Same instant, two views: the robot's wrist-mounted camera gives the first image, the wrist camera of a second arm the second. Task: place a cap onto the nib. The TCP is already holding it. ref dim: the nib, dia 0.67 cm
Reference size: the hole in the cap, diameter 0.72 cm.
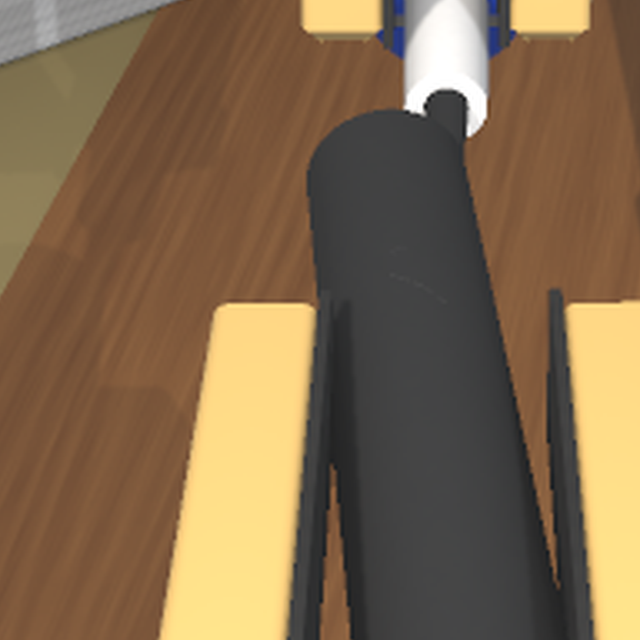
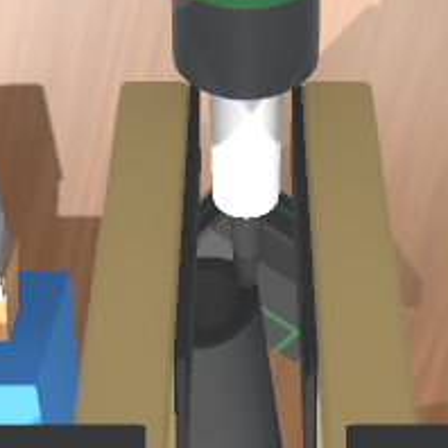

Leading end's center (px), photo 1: (385, 174)
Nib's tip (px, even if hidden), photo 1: (446, 186)
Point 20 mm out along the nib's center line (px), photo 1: (447, 382)
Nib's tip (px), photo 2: (245, 279)
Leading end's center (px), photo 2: (200, 298)
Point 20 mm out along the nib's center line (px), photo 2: (245, 440)
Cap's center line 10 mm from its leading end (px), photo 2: (214, 379)
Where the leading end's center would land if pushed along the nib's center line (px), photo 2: (200, 292)
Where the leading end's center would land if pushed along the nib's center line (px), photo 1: (386, 167)

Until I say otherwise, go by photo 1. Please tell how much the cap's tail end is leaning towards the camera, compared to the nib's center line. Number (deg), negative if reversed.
-1

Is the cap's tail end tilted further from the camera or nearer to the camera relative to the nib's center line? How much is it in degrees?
Further, 1°

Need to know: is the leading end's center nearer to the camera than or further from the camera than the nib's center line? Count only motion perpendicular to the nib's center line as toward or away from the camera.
Nearer

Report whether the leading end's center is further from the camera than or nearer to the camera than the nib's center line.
Nearer

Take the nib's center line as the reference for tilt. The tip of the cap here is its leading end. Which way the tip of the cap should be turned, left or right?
It should be turned to the right.

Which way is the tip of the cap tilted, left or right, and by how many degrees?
Left, 7 degrees

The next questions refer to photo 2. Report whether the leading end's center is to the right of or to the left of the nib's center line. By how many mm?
Left, 4.3 mm

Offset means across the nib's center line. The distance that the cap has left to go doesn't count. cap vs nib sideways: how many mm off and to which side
4.3 mm, left
